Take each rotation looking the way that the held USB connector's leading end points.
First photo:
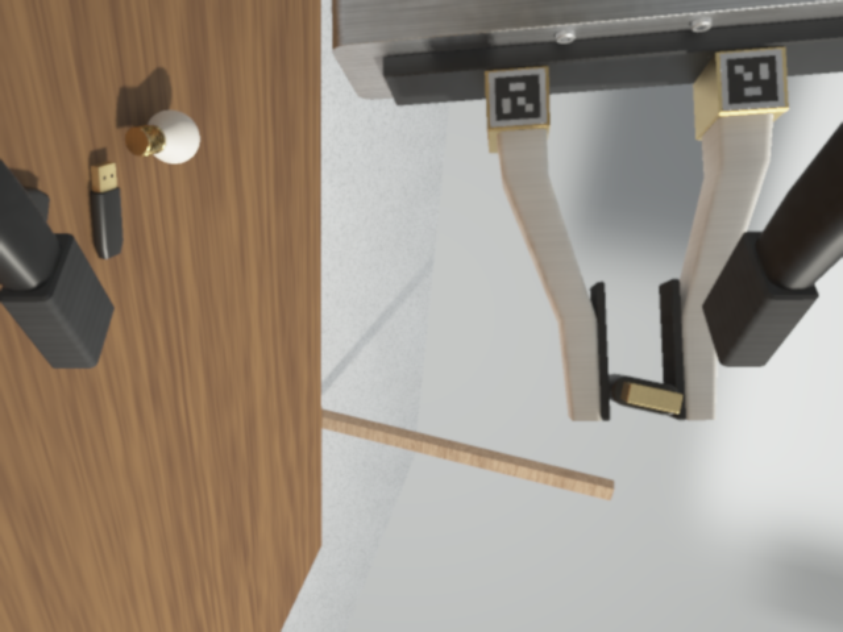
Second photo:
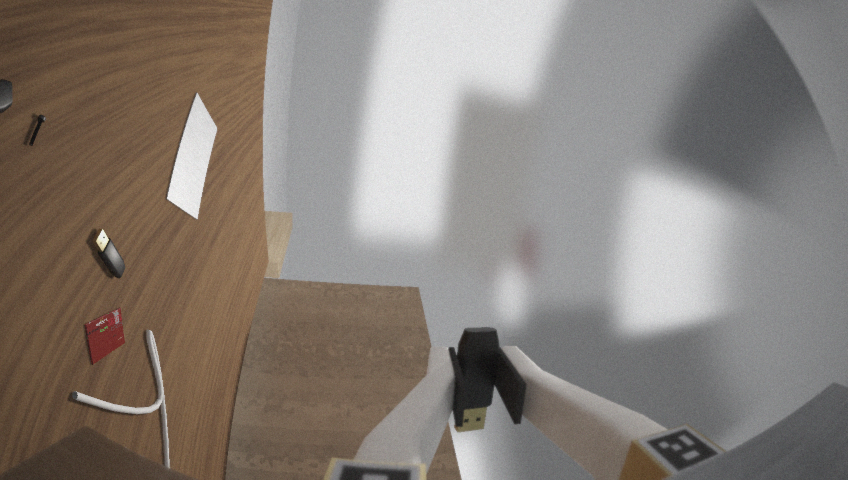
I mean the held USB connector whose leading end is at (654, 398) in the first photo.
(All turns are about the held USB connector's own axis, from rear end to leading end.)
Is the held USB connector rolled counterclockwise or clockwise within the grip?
Counterclockwise
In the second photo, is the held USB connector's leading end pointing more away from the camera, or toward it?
Away
